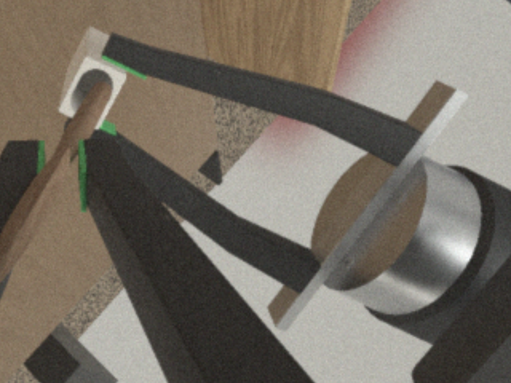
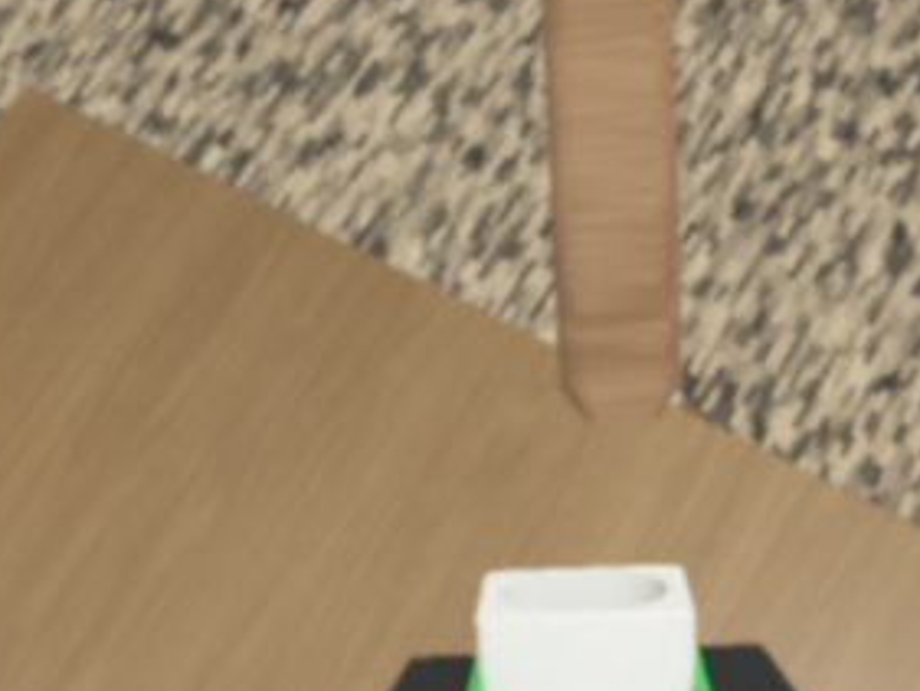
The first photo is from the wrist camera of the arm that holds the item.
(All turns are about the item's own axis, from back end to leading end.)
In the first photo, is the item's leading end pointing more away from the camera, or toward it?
Away
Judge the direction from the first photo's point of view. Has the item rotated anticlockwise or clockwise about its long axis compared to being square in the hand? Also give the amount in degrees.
Clockwise, 30 degrees
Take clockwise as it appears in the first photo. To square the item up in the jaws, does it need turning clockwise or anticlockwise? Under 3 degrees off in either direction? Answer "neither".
Anticlockwise
